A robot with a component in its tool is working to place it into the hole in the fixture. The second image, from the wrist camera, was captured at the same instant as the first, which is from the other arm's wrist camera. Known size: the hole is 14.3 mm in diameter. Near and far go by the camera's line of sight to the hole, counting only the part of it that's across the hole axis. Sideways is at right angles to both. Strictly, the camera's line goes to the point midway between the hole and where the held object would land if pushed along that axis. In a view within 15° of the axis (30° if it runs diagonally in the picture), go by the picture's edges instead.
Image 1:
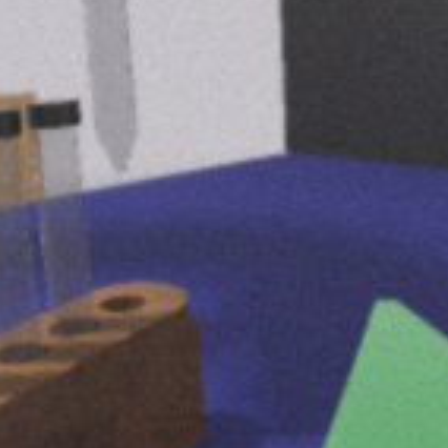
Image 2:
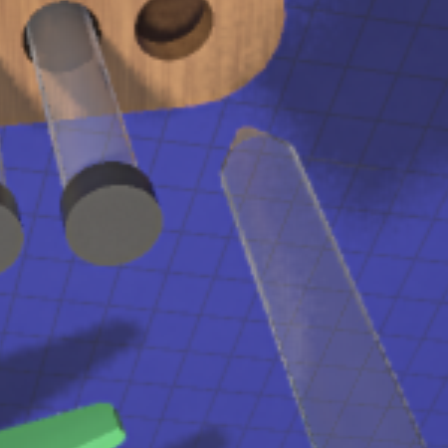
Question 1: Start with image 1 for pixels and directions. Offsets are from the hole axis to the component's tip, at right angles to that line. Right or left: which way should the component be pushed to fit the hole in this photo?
It should be pushed to the left.

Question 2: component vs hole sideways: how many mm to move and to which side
3 mm, left

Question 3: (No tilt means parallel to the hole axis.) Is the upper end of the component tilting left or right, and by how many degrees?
Left, 2 degrees

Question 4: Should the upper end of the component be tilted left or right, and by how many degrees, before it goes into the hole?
Right, 2 degrees

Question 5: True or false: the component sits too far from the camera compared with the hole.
True
